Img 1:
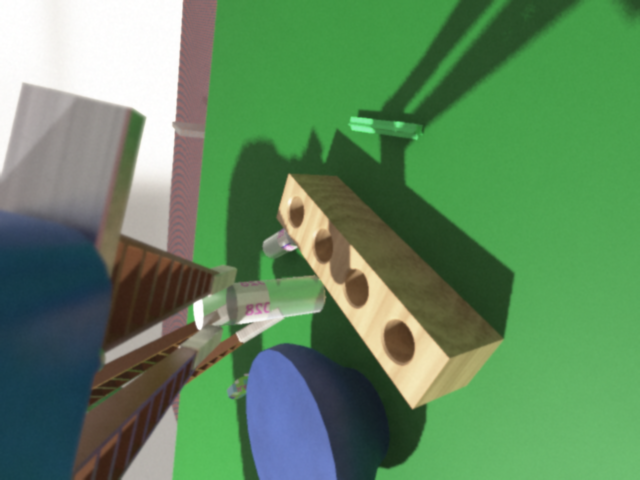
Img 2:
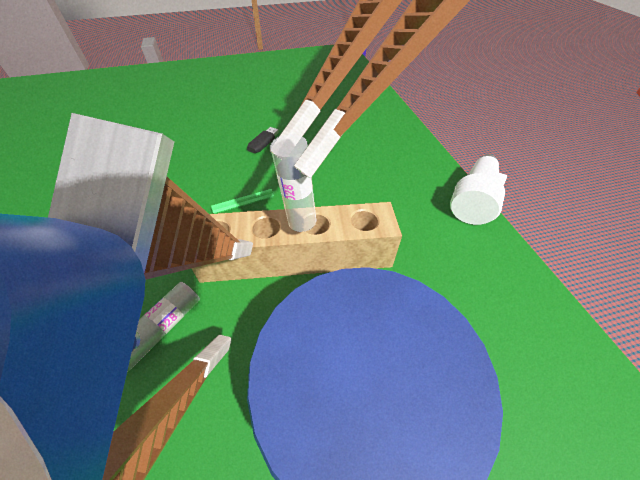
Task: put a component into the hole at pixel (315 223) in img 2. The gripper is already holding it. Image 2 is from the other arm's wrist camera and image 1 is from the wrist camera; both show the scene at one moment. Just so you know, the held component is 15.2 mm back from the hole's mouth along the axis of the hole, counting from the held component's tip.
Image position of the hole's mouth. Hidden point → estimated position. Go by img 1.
[355, 287]
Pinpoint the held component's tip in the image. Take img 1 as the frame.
[317, 293]
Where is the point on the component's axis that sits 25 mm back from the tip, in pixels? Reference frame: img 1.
[275, 298]
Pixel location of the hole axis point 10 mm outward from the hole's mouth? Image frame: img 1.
[340, 289]
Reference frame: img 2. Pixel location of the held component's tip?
[302, 221]
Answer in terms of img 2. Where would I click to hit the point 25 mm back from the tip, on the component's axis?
[297, 196]
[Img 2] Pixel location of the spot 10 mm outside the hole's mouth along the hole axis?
[315, 214]
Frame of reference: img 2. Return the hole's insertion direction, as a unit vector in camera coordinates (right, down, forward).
[0.00, 0.63, 0.78]
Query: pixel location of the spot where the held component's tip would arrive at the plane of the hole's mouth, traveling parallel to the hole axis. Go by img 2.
[303, 235]
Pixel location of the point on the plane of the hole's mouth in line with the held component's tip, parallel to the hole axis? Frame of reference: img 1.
[339, 290]
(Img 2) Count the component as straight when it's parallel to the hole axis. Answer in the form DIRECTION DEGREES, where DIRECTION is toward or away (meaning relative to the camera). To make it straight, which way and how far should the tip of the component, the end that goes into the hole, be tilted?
toward 2
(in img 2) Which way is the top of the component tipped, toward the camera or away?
toward
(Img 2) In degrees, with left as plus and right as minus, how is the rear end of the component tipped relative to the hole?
+4°
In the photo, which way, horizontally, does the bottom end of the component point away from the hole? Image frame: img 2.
Right
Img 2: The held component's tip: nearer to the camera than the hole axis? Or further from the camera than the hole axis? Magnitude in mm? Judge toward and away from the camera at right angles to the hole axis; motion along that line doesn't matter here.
12 mm nearer
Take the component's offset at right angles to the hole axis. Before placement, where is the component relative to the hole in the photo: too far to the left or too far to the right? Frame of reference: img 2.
It's too far to the left.
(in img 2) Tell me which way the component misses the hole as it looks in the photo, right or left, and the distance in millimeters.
Left, 10 millimeters
